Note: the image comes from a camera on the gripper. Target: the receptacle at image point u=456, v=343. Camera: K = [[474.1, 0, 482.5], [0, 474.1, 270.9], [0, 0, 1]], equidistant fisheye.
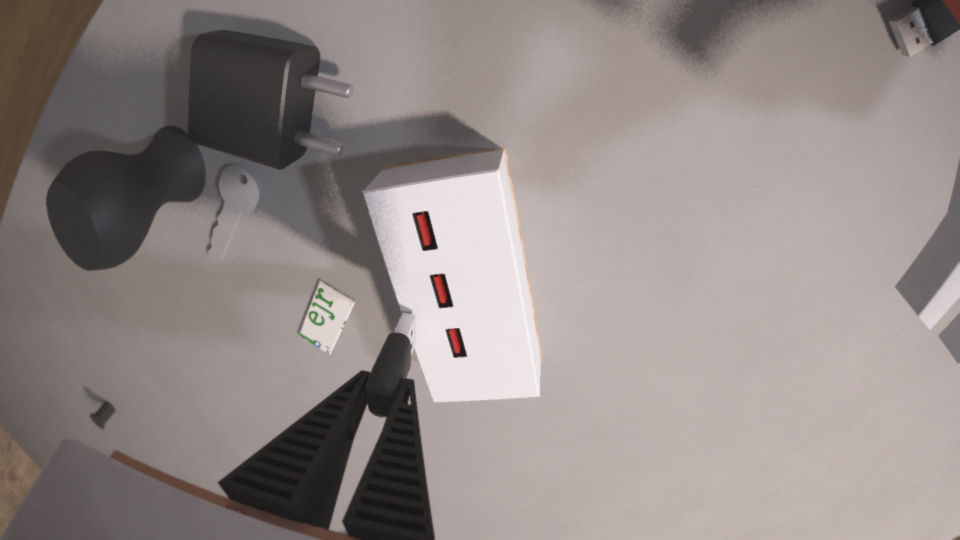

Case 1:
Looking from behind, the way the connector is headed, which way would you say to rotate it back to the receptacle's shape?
Counterclockwise.
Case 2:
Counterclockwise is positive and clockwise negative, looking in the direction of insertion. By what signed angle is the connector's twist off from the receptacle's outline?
-16°
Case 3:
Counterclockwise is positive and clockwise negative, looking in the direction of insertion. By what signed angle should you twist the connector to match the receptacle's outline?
+16°
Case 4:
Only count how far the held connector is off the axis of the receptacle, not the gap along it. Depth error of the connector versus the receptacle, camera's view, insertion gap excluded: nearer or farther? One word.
nearer
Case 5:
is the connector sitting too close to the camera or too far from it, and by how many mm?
too close to the camera, 1 mm
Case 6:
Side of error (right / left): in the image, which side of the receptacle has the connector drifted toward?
Left
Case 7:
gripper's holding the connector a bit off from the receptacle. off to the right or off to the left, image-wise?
to the left
